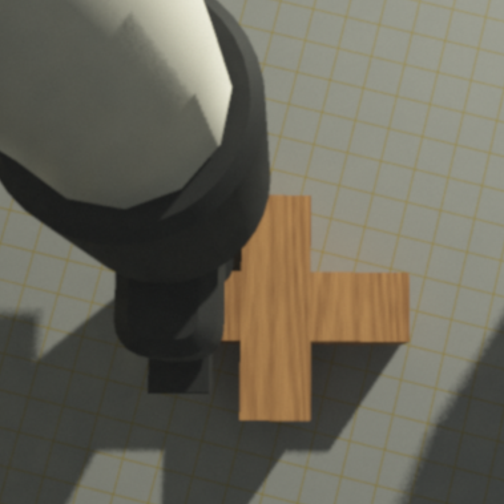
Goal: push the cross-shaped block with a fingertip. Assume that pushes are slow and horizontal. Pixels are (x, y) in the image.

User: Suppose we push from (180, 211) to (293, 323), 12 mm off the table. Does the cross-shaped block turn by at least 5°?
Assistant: No.
